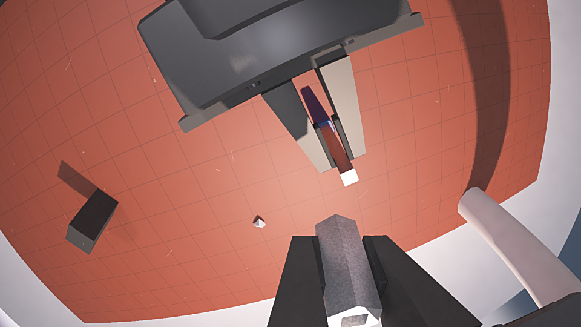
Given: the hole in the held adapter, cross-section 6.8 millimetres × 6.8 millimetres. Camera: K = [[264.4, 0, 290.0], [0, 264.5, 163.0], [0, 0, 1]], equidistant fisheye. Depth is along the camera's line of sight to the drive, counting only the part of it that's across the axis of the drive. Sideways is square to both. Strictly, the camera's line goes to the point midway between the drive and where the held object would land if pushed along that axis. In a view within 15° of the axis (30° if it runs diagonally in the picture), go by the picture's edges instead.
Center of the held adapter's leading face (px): [334, 230]
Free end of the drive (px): [349, 177]
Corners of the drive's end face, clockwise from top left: [340, 174], [354, 168], [358, 180], [345, 186]
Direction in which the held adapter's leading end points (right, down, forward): [-0.02, -0.48, 0.88]
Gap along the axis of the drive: 25.8 mm
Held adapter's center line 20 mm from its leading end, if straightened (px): [347, 276]
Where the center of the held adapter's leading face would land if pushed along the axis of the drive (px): [323, 189]
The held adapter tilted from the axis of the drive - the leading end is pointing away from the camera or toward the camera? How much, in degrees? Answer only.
0 degrees
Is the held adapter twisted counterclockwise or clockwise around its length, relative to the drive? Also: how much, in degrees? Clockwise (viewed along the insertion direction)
20 degrees clockwise
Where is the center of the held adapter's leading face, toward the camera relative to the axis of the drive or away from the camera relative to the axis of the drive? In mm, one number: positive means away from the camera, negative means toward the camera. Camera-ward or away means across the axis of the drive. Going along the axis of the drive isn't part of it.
0.5
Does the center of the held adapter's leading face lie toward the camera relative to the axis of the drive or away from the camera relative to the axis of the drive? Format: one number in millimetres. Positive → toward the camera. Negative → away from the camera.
-0.5
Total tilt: 2 degrees
